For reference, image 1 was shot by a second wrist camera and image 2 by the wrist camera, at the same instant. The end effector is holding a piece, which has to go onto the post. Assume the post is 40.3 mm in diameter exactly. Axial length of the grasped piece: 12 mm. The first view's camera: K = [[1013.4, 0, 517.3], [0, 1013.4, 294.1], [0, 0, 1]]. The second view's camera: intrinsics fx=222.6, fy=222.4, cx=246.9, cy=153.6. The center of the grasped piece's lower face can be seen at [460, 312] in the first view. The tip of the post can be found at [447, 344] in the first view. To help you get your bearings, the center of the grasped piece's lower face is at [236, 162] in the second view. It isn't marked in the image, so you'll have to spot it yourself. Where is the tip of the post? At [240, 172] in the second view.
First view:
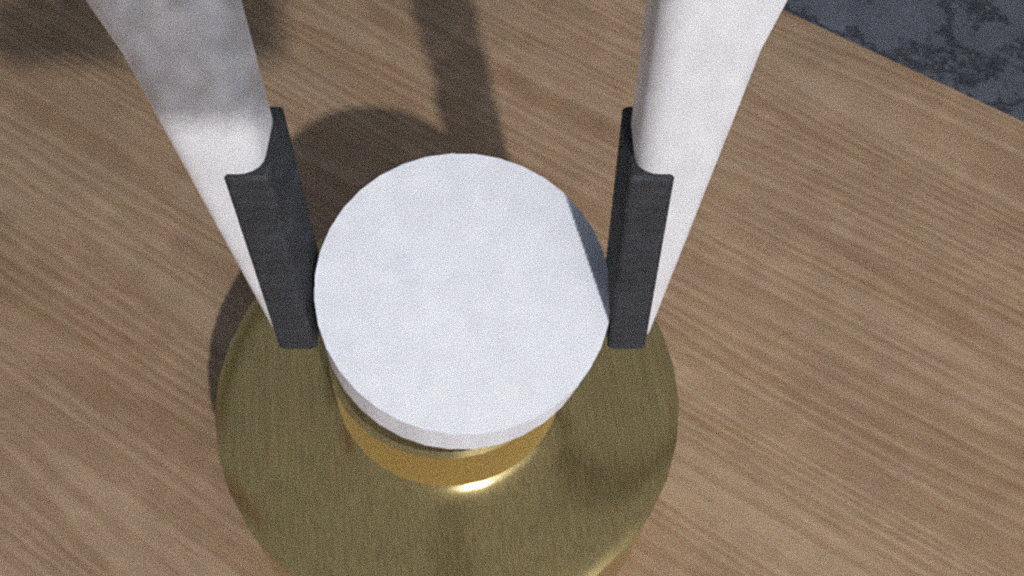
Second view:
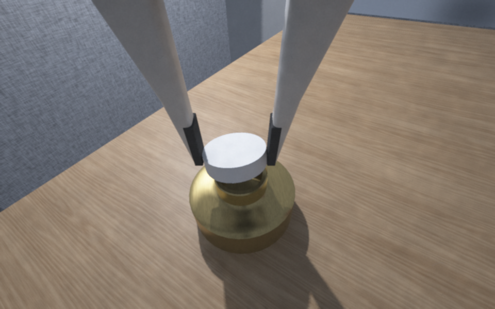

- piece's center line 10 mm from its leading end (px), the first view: [463, 292]
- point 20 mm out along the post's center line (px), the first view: [445, 283]
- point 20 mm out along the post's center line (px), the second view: [238, 154]
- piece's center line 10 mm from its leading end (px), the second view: [234, 151]
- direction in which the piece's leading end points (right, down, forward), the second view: [0.10, 0.83, 0.55]
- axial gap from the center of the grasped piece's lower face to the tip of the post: 11.0 mm
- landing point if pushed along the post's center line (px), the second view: [237, 172]
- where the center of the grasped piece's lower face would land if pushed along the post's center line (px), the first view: [461, 344]
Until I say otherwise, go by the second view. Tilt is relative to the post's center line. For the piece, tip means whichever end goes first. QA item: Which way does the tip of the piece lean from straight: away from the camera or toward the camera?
The tip leans 12° toward the camera.
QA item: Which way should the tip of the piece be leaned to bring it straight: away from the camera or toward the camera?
The tip should be leaned 12° away from the camera.
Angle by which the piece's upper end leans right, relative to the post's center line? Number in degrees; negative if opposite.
-2
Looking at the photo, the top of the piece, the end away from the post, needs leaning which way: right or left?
right
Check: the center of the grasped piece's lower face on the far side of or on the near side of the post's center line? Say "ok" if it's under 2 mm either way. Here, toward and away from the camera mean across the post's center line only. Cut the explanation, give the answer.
ok
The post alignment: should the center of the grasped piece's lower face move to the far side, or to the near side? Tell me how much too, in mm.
0.2 mm to the near side
